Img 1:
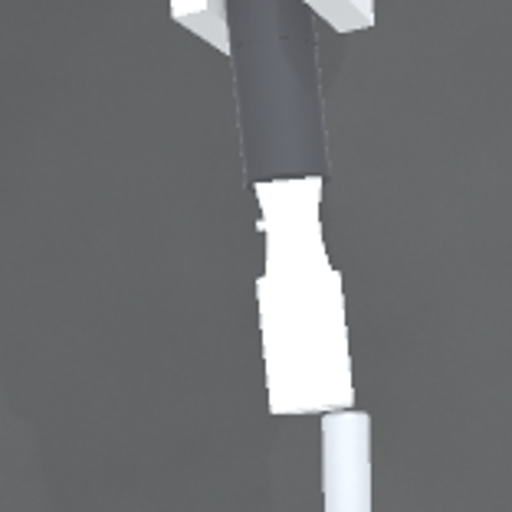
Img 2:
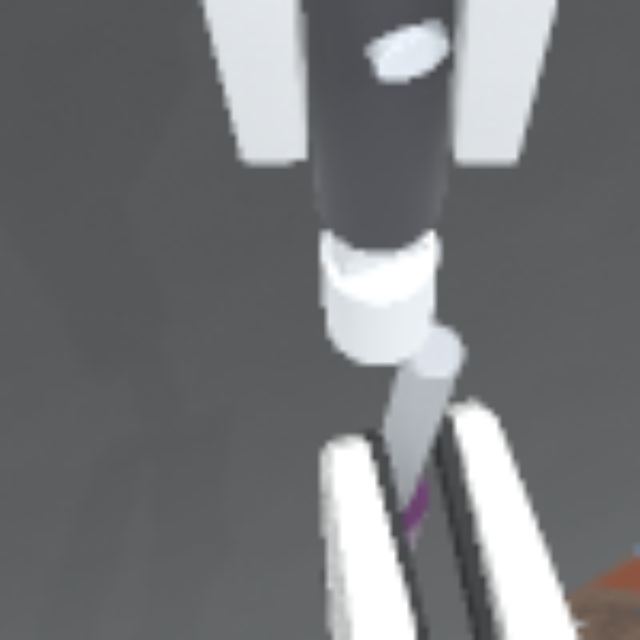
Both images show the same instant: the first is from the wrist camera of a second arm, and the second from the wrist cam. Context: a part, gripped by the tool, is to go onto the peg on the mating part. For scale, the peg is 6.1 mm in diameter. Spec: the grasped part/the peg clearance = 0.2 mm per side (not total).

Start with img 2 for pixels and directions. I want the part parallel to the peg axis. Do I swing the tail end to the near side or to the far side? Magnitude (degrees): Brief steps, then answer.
Leading end at [379, 315]
50 mm back along its center line: [379, 95]
If it were straight, that would be at [431, 95]
The difference has a component of 13.2 px to the near side
At about 10.88 px/mm, that's 13.2 / 10.88 = 1.2 mm
Its tail end leans asin(1.2 / 50) = 1° that way, so its leading end points to the far side
Final answer: 1° to the far side
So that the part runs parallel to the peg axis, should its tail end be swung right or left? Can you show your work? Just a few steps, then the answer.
Leading end at [379, 315]
50 mm back along its center line: [379, 95]
If it were straight, that would be at [431, 95]
The difference has a component of 49.9 px left
At about 12.31 px/mm, that's 49.9 / 12.31 = 4.1 mm
Its tail end leans asin(4.1 / 50) = 5° that way, so its leading end points right
Final answer: Right
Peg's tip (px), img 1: [345, 413]
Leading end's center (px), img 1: [312, 410]
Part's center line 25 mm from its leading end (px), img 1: [292, 225]
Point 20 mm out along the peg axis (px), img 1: [341, 259]
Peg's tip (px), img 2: [434, 349]
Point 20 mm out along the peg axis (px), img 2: [458, 277]
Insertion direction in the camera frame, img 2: [-0.09, 0.36, 0.93]
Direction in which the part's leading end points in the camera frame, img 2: [0.00, 0.36, 0.93]
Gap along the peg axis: 0.6 mm
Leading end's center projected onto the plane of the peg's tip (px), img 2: [378, 318]
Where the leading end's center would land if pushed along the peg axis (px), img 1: [312, 414]
